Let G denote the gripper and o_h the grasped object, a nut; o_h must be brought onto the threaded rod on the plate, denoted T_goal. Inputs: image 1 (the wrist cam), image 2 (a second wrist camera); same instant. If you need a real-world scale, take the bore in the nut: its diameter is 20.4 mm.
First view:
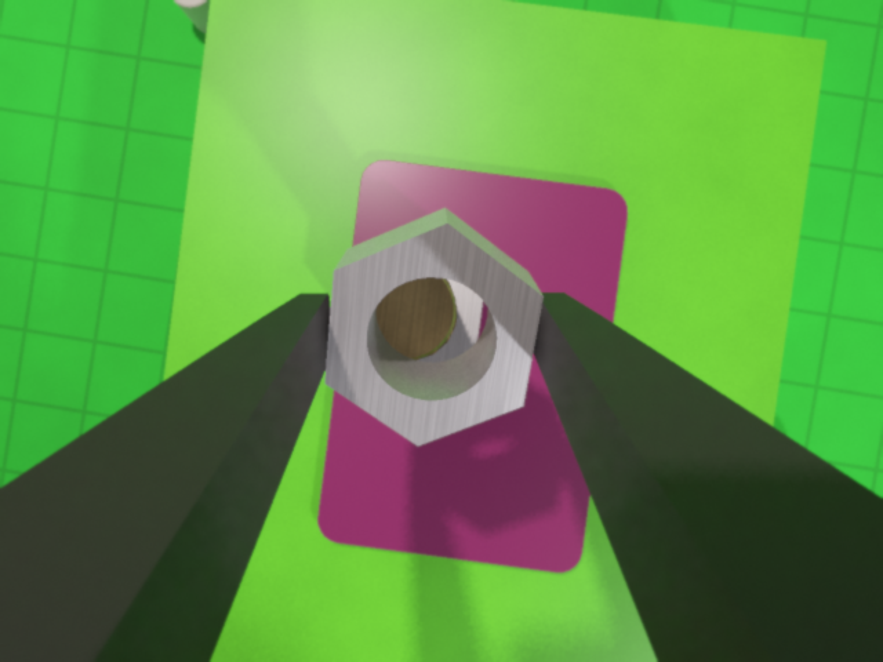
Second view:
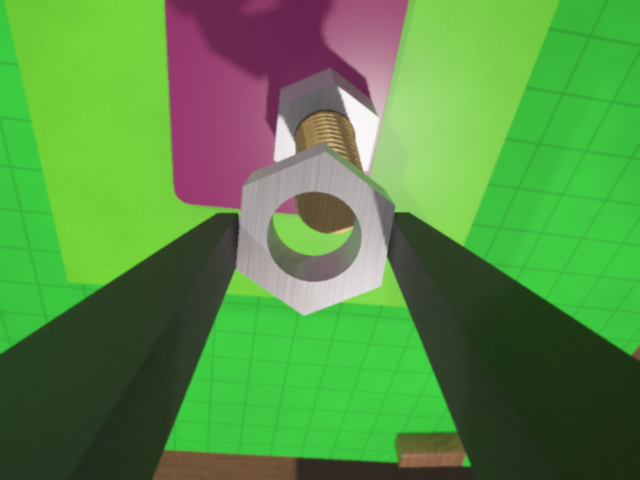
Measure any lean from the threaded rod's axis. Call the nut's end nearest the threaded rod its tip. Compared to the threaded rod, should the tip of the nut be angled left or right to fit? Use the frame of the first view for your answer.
Right.
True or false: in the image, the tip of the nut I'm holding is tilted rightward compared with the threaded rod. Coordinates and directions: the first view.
False
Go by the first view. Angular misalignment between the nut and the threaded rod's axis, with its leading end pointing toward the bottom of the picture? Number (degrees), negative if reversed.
-18
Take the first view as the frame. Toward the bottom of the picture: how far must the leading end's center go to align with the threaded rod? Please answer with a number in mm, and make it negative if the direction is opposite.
0.0
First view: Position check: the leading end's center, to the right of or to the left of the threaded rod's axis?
right
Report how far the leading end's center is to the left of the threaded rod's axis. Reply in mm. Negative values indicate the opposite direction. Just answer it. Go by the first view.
-5.1
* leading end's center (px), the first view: [431, 309]
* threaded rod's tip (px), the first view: [405, 310]
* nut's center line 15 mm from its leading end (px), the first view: [431, 336]
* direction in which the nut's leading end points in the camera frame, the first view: [-0.01, -0.31, 0.95]
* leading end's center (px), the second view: [314, 216]
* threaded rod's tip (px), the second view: [333, 205]
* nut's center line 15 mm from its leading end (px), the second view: [314, 235]
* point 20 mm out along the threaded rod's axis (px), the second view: [339, 252]
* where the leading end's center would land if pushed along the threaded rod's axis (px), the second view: [313, 205]
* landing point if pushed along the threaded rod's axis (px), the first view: [432, 310]
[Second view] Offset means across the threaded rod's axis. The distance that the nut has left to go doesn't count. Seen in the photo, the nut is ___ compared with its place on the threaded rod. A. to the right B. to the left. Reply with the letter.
B
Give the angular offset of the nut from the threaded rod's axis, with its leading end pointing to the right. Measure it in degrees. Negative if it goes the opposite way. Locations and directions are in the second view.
0
